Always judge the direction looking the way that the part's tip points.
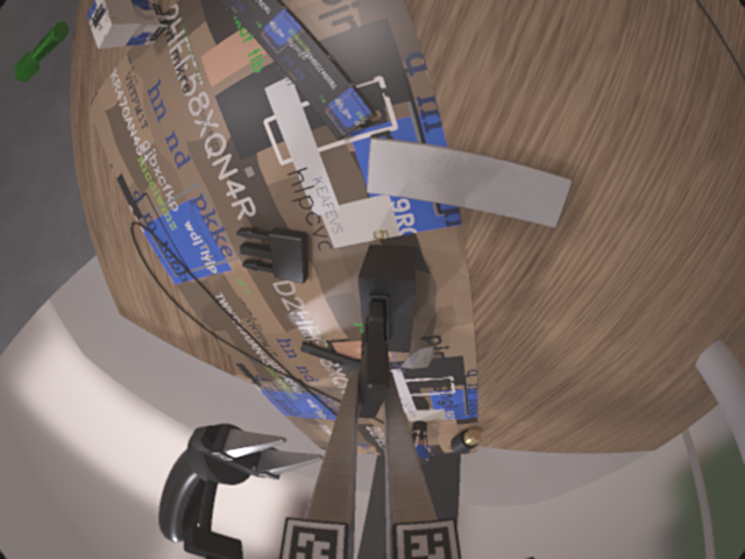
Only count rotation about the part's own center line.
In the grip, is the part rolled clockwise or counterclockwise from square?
Clockwise
